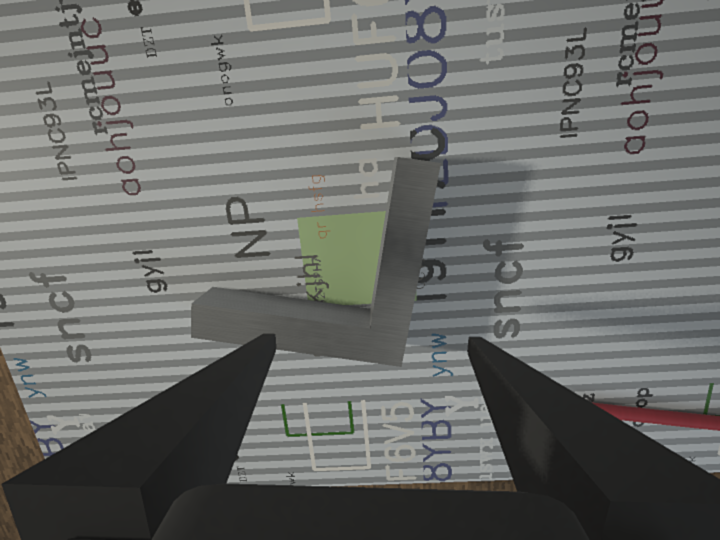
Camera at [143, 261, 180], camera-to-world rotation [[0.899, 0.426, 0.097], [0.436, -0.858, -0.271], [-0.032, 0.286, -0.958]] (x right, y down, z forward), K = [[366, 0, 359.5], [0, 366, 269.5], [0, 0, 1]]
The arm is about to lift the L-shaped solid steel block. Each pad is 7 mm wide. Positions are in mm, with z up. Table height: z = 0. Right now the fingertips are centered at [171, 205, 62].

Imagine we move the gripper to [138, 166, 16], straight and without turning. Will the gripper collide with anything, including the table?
Yes

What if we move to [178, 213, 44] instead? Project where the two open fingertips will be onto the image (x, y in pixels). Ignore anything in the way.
[312, 310] and [484, 313]

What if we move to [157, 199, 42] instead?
[251, 315] and [418, 318]

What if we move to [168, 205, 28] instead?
[289, 303] and [442, 304]
